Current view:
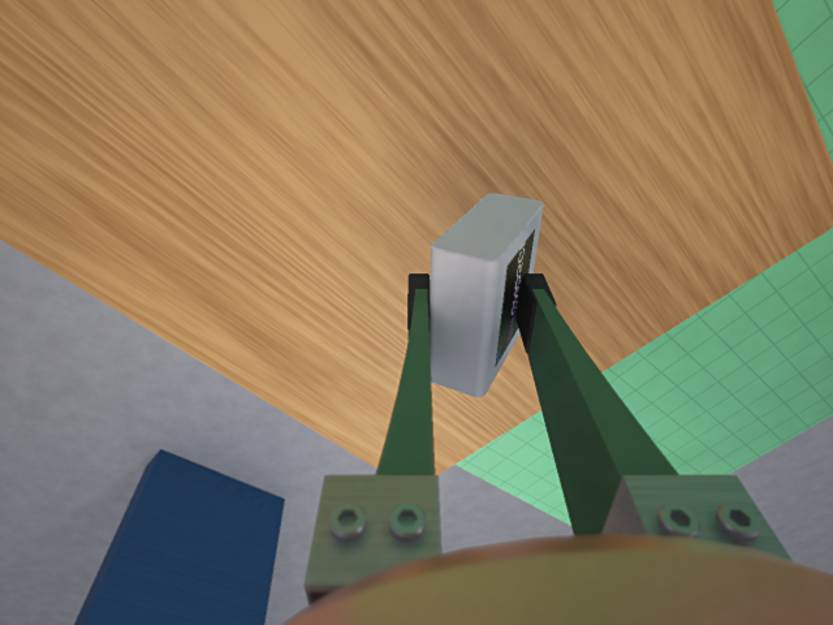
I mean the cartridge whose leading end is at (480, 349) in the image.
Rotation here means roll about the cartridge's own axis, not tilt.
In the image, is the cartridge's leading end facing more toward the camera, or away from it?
away
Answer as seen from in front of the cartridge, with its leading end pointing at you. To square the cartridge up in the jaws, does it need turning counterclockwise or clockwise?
clockwise
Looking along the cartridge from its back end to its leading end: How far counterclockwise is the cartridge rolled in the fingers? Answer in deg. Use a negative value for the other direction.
-27
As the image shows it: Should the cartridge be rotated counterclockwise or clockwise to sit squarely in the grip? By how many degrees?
counterclockwise, 27 deg
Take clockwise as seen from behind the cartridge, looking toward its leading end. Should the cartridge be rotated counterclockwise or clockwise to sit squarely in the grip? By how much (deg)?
counterclockwise, 27 deg
